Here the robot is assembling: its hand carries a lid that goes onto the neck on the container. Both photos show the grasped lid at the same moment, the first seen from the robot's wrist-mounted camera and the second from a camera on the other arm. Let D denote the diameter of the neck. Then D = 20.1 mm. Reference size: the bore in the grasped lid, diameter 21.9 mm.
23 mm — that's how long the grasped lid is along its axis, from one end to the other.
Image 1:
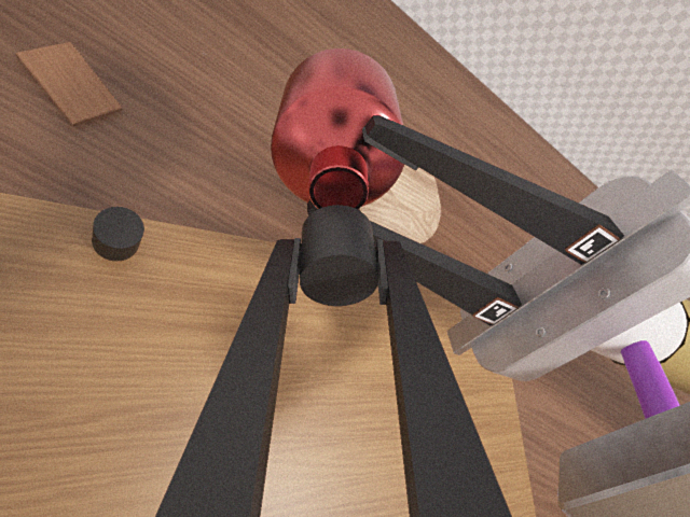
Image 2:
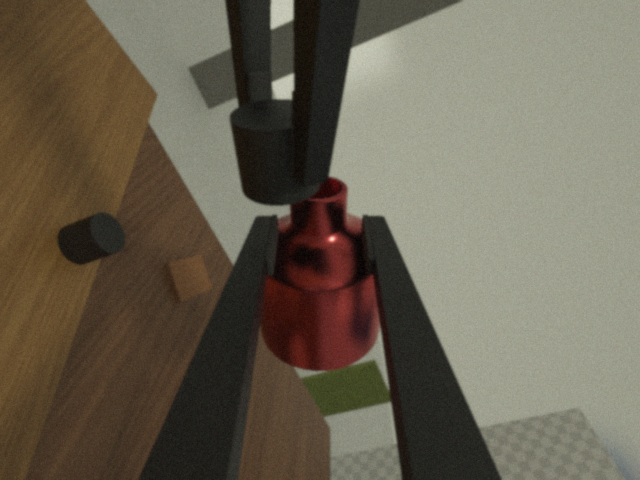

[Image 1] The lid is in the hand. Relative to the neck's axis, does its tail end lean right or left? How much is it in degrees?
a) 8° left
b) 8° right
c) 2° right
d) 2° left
c
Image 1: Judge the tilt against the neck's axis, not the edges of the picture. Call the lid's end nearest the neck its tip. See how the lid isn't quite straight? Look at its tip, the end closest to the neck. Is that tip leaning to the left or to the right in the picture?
Left
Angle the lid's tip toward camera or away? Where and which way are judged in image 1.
away
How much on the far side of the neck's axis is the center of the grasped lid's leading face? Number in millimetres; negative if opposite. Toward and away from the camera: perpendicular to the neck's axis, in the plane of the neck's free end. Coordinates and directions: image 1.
13.5
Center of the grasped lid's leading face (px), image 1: (337, 232)
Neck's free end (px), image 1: (338, 192)
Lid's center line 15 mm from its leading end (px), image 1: (338, 263)
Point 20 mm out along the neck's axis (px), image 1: (337, 231)
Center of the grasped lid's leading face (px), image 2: (281, 185)
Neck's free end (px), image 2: (318, 187)
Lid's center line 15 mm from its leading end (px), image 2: (276, 140)
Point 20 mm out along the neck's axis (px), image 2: (317, 128)
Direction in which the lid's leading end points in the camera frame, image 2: [0.03, 0.79, 0.62]
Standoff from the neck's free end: 4.4 mm
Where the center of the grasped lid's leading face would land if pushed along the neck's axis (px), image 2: (282, 197)
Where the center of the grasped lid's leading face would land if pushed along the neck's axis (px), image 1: (337, 224)
